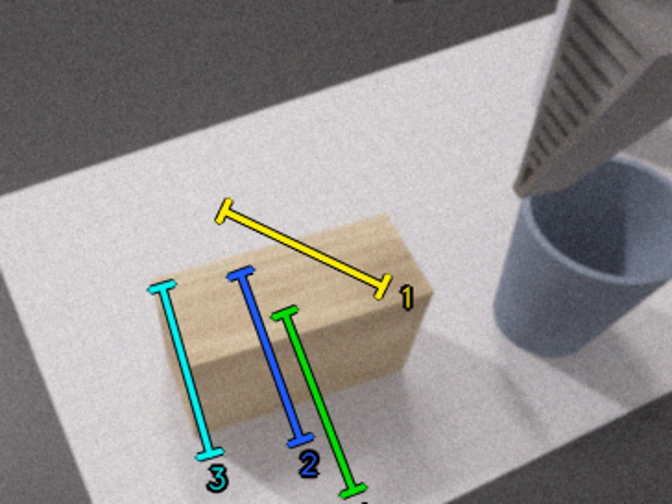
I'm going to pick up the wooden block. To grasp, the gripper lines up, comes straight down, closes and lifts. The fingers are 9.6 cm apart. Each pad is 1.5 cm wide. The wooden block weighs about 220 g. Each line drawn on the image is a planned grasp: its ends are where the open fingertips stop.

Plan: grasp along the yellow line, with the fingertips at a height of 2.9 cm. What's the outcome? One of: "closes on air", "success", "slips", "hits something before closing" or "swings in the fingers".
hits something before closing
